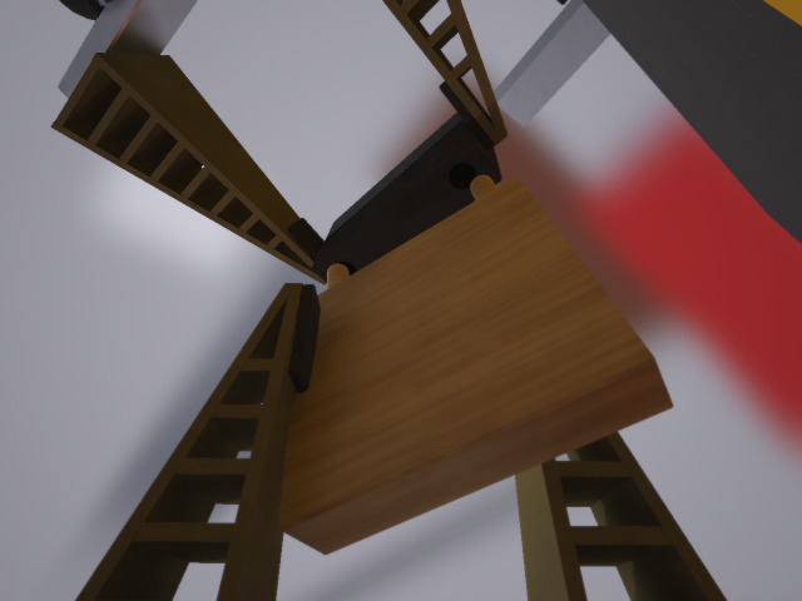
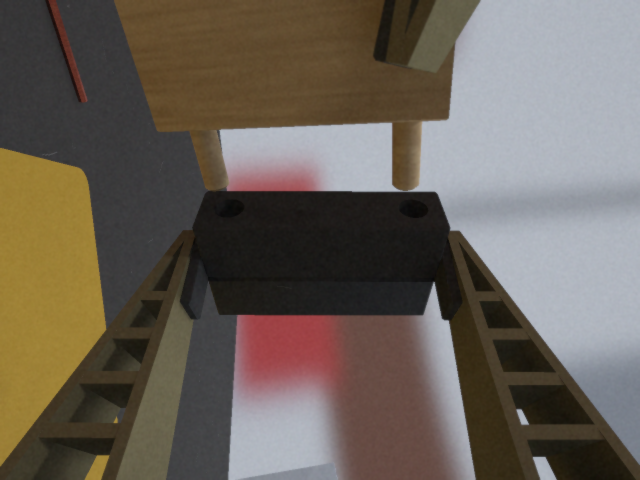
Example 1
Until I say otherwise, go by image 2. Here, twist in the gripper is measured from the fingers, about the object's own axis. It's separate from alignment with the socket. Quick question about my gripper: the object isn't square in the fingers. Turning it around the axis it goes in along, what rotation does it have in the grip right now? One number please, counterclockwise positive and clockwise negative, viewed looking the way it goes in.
32°

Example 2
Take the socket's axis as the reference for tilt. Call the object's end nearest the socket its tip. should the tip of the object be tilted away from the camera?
yes

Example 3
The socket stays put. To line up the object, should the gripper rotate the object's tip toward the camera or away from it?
Rotate the tip 10° away from the camera.

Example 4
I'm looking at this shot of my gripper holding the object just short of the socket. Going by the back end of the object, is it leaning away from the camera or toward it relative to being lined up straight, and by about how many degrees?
Away from the camera, 10°

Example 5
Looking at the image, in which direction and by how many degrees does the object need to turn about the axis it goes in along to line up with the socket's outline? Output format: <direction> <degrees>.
counterclockwise 11

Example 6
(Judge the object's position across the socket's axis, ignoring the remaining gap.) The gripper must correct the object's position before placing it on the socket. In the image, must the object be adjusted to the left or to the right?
To the right

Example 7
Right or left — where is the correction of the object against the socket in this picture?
Right

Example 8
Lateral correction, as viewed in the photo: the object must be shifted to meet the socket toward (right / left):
Right

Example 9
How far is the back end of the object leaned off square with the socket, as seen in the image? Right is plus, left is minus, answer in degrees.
-5°

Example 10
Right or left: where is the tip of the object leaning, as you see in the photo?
right
